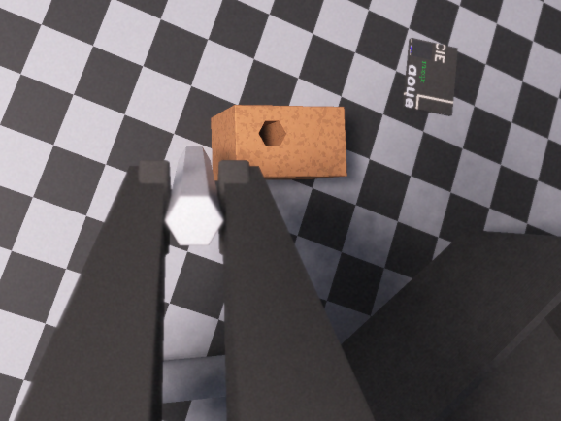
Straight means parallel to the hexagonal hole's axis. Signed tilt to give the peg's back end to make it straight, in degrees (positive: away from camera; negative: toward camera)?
+16°
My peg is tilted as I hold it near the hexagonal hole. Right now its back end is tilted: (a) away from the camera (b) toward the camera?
b
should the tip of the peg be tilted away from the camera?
no
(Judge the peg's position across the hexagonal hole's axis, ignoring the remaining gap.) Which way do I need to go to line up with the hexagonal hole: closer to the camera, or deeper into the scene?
Deeper into the scene.
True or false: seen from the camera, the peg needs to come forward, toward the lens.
False
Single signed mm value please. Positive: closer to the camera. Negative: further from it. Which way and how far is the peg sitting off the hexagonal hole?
33.4
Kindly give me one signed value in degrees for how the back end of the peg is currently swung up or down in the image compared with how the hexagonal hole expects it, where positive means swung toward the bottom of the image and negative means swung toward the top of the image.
+7°
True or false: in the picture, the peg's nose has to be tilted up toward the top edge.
False
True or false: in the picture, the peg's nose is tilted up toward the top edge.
True
